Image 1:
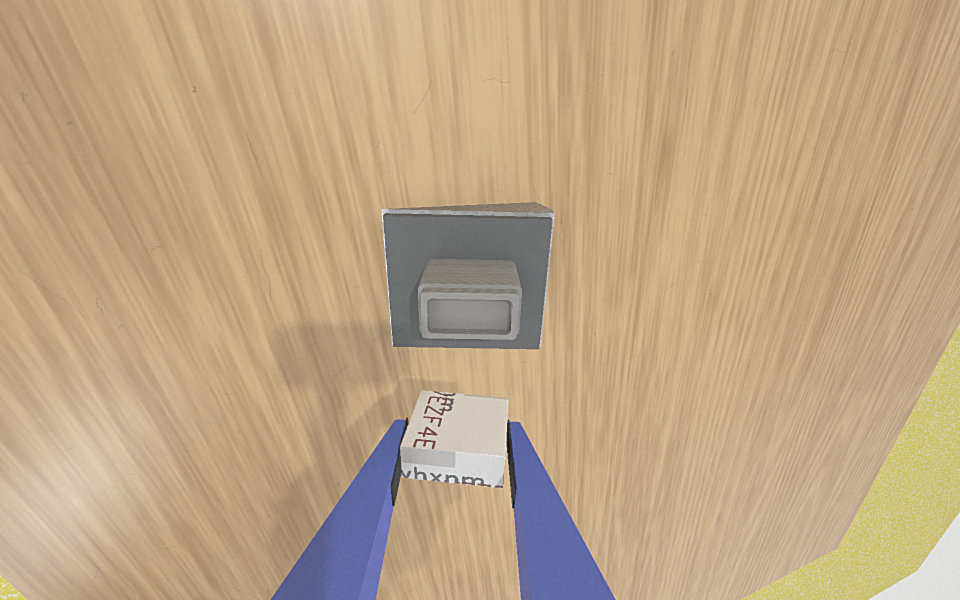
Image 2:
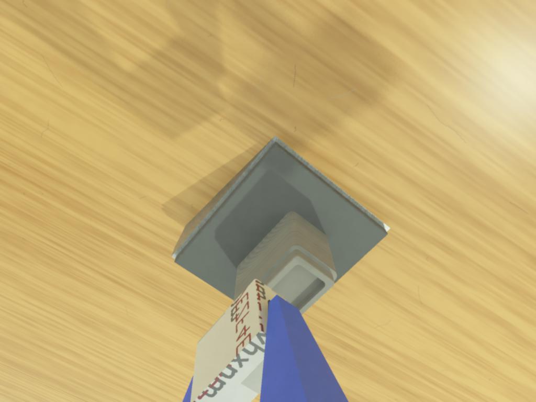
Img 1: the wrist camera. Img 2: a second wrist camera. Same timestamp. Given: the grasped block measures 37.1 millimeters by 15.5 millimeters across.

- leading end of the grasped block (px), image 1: [464, 408]
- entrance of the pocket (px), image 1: [469, 317]
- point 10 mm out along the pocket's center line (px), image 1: [469, 327]
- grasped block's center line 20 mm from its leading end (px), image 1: [456, 443]
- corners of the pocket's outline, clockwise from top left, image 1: [426, 298], [512, 300], [510, 334], [427, 333]
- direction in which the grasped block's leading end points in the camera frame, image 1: [0.10, -0.42, 0.90]
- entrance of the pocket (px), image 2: [284, 300]
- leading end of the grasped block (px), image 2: [240, 321]
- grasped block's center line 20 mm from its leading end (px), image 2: [241, 356]
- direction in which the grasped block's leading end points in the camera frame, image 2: [-0.08, -0.35, 0.93]
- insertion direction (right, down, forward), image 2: [-0.01, -0.42, 0.91]
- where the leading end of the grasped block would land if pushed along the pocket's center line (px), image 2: [244, 270]
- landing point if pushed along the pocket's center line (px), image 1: [466, 362]

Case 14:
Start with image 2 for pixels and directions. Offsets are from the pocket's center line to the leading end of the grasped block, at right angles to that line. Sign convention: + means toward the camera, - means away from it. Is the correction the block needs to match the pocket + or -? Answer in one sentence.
The correction is -.

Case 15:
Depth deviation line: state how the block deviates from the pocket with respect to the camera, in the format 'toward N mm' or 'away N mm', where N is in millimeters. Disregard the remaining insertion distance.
toward 17 mm

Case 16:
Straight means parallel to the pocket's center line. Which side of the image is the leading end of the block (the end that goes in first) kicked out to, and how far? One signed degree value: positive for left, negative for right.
4.0°

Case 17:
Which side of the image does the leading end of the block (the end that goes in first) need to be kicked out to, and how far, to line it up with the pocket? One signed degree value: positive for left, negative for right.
-4.0°

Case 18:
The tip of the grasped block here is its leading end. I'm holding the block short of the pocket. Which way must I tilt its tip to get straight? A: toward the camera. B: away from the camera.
A

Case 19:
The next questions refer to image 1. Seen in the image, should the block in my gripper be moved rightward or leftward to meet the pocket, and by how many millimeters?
Rightward, 1 mm

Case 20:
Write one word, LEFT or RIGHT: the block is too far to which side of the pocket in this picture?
LEFT
